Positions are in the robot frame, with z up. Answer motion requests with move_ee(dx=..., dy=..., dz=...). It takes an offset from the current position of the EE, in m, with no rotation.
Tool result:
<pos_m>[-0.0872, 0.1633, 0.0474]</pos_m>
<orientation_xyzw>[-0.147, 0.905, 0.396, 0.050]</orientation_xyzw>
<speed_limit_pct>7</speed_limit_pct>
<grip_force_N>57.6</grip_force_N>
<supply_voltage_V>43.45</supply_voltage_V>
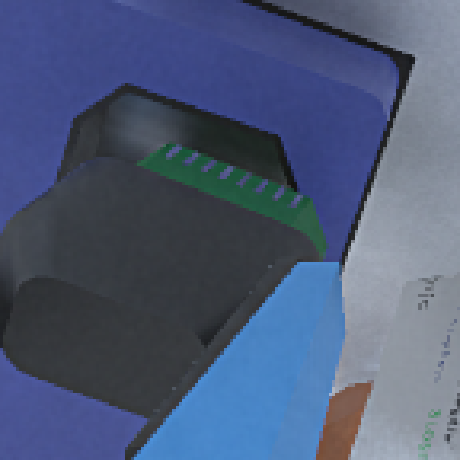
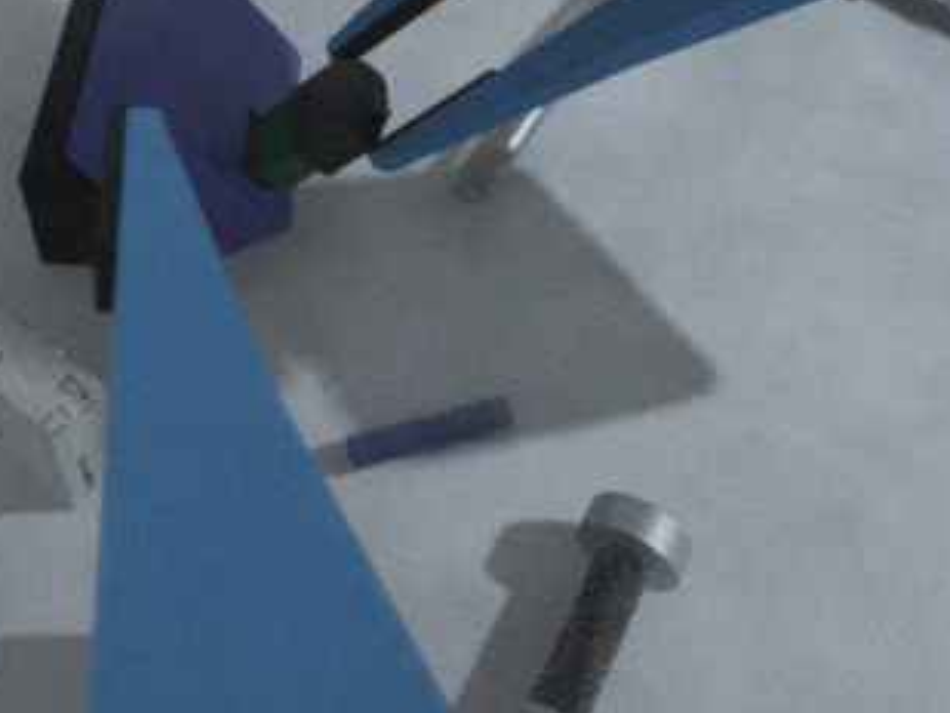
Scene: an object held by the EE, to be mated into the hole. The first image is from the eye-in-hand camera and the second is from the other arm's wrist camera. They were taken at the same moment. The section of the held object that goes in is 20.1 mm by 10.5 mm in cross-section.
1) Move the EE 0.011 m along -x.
move_ee(dx=-0.0110, dy=0.0000, dz=0.0000)
